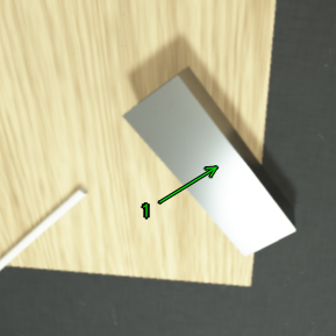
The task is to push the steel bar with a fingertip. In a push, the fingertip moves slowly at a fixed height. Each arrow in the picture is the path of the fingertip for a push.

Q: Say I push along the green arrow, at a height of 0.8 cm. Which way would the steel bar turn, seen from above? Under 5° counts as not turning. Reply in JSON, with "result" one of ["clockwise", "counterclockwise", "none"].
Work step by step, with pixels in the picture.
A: The push goes from (159, 202) to (216, 167).
In the picture, it goes mostly right.
The center of mass is at (219, 168).
The push's line passes through the center of mass.
Pushing right, through the center of mass, slides it with almost no turn.
Answer: {"result": "none"}
